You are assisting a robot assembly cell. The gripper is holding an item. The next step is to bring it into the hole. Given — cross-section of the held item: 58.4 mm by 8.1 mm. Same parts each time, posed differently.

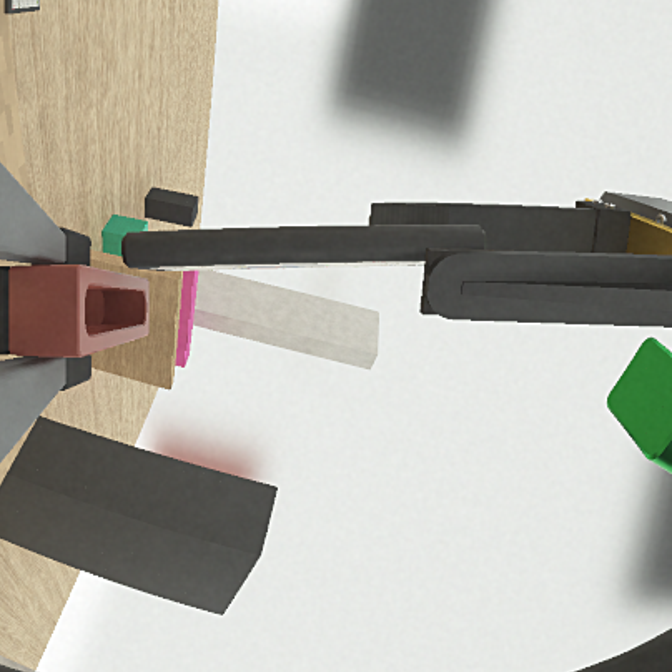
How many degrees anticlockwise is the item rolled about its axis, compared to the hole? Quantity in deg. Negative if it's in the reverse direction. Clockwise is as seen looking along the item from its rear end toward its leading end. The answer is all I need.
2
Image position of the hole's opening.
(122, 308)

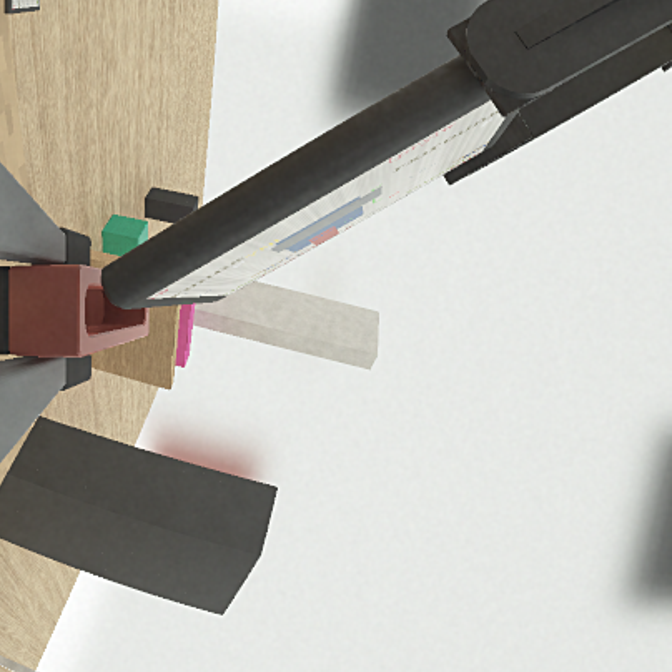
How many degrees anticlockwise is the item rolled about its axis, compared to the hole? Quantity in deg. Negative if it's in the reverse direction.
-2
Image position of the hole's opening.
(122, 308)

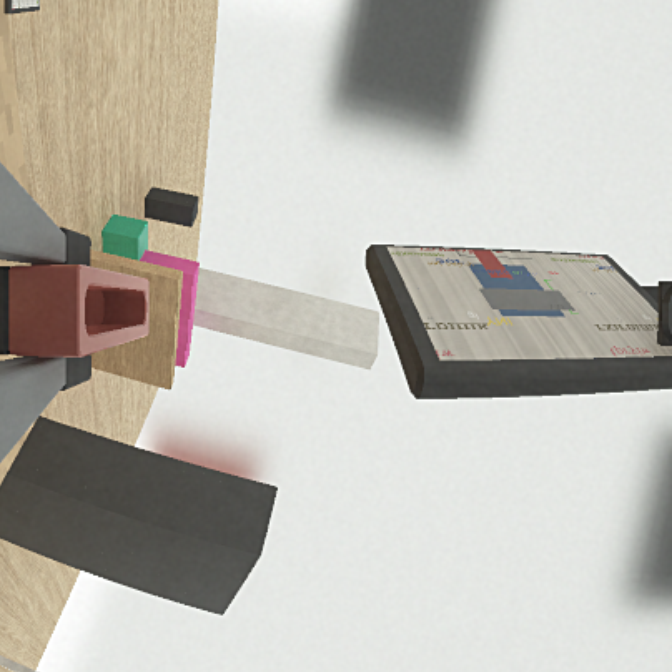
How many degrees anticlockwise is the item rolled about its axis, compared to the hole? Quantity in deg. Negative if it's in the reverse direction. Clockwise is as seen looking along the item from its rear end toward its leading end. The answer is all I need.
31
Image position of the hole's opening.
(122, 308)

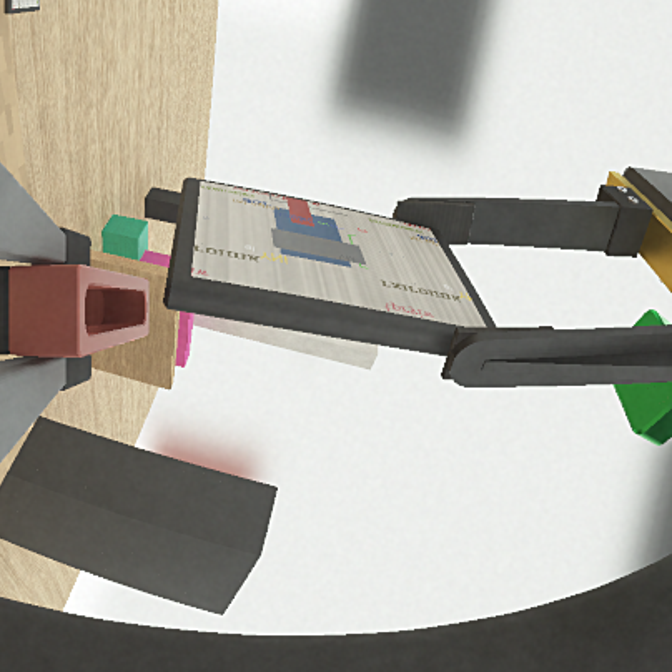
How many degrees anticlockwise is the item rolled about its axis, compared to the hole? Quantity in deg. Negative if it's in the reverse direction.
36
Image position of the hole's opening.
(122, 308)

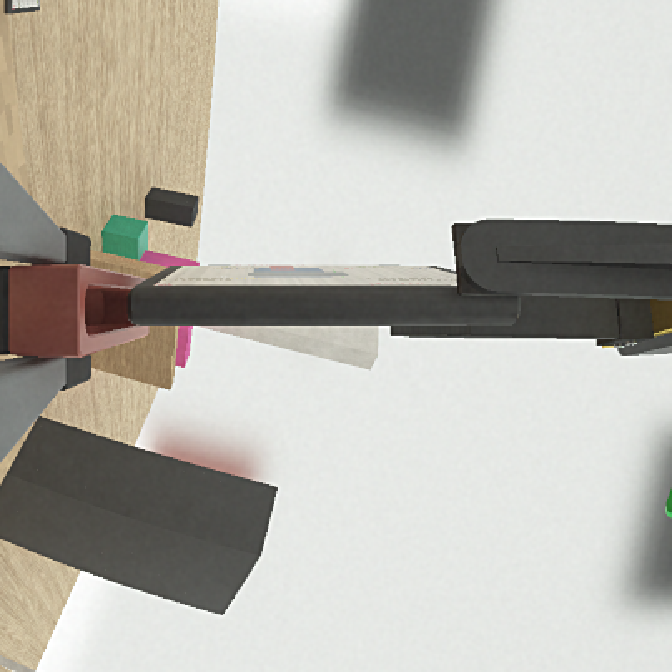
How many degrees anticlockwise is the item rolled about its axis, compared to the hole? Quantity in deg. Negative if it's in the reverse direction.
8
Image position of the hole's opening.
(122, 308)

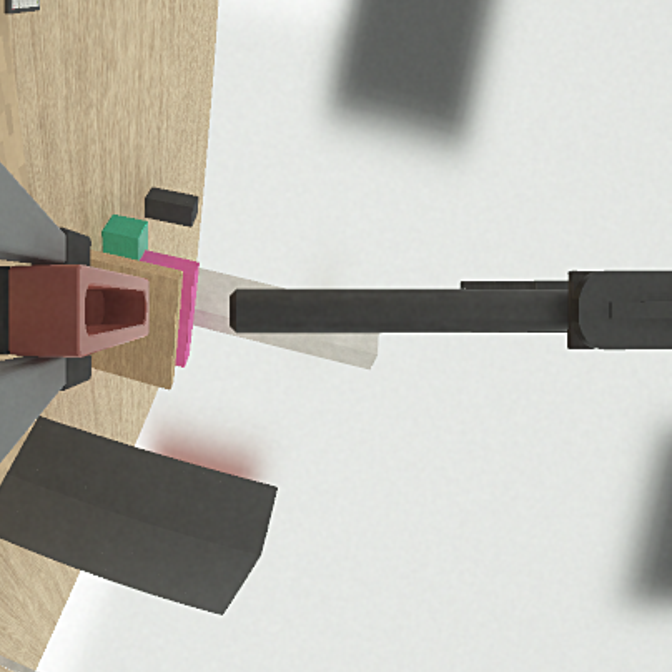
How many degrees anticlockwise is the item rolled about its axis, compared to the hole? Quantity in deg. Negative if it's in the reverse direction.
0
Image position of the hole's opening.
(122, 308)

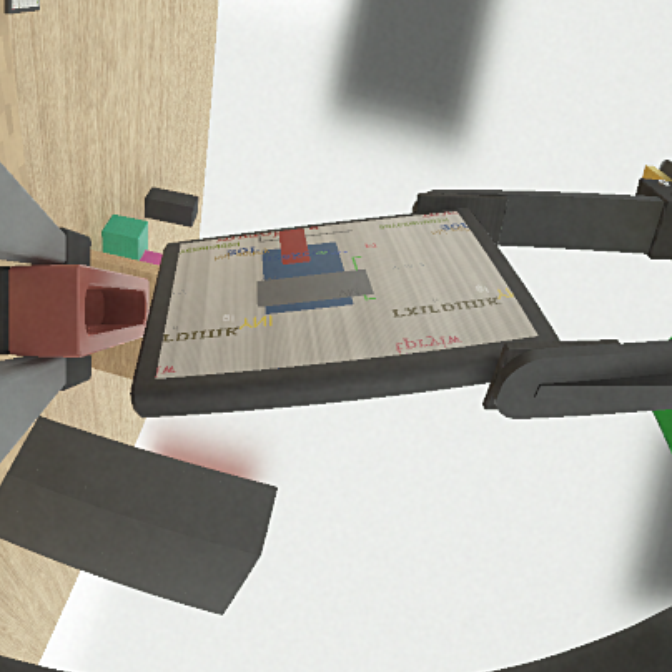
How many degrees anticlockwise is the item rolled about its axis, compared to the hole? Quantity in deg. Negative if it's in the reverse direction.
36
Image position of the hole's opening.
(122, 308)

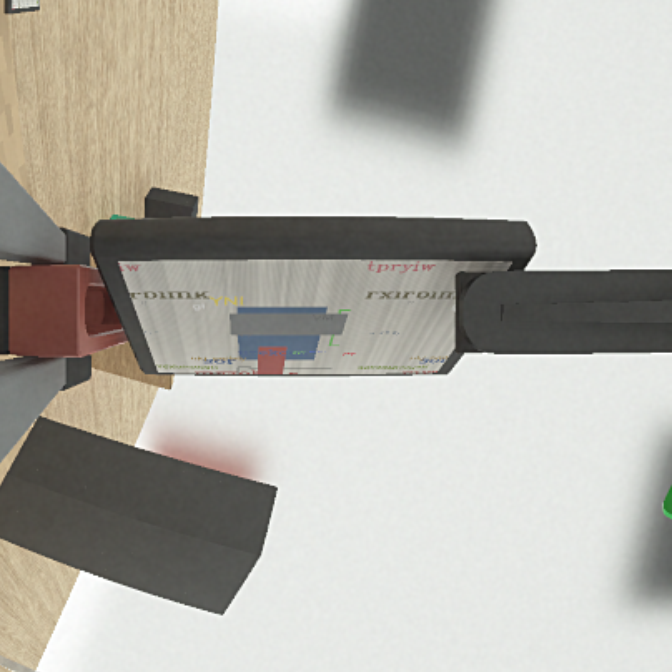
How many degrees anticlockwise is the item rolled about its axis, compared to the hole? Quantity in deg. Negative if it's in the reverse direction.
-31
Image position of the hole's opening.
(122, 308)
